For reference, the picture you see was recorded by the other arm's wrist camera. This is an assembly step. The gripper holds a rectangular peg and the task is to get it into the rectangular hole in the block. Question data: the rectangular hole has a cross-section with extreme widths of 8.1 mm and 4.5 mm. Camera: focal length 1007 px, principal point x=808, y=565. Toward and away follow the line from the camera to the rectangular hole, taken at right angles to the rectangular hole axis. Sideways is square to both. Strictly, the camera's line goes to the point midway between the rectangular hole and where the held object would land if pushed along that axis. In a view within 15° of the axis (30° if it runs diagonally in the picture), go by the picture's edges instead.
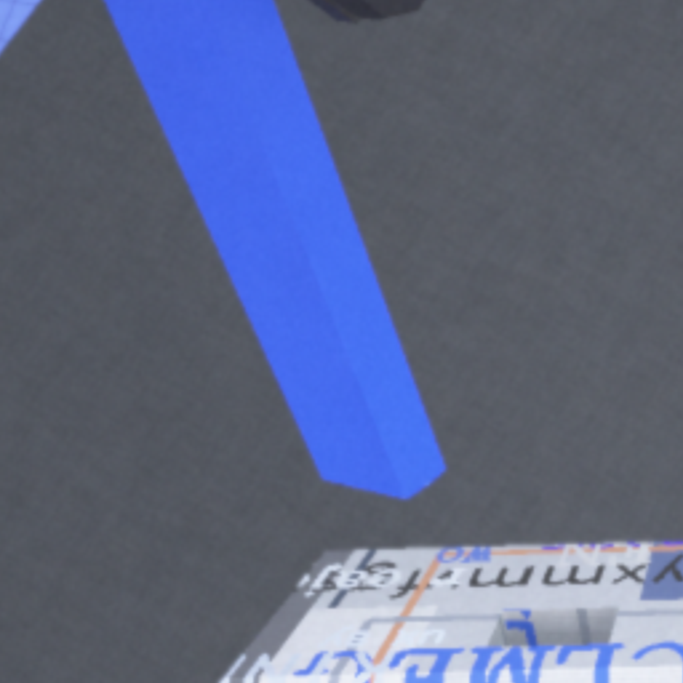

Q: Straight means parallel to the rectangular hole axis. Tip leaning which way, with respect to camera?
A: Away from the camera.
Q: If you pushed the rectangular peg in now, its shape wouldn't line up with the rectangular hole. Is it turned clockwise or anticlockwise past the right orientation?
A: It's turned clockwise past it.
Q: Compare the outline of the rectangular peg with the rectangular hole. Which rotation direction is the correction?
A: Counterclockwise
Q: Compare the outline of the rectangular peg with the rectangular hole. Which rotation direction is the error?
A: Clockwise
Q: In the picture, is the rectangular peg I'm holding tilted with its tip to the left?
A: No
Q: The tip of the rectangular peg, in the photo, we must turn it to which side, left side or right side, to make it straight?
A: left
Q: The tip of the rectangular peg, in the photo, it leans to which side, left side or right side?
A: right
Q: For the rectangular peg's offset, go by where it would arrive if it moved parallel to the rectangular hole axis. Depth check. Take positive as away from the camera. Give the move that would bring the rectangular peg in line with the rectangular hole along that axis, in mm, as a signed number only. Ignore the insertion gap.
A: -3.9
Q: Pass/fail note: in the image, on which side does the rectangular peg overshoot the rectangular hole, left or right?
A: Left
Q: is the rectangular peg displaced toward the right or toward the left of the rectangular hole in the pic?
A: toward the left
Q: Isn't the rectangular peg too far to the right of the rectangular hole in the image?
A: No
